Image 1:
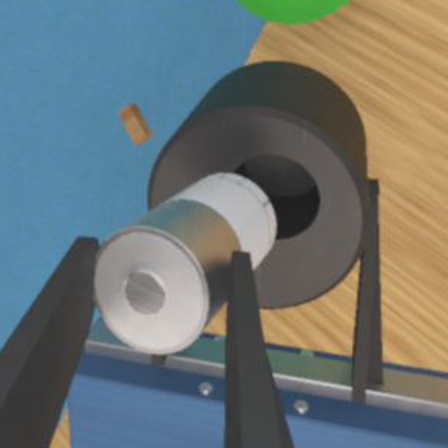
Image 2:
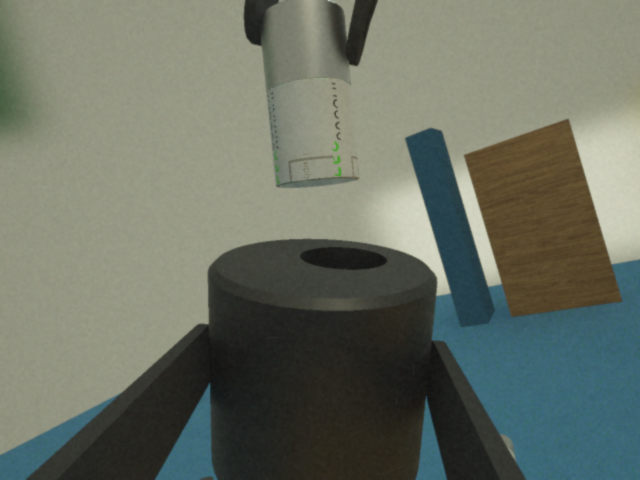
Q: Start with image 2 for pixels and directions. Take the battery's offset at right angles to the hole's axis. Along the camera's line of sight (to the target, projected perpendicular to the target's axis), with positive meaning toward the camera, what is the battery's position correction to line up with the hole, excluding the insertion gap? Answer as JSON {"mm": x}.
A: {"mm": 2.9}

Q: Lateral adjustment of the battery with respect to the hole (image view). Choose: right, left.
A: Right

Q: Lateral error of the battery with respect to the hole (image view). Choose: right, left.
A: Left

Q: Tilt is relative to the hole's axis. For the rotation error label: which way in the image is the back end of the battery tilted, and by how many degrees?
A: Left, 8°

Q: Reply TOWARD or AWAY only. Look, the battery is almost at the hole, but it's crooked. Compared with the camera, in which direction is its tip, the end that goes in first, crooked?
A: TOWARD

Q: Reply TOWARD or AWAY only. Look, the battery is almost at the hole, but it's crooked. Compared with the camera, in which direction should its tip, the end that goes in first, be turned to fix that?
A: AWAY
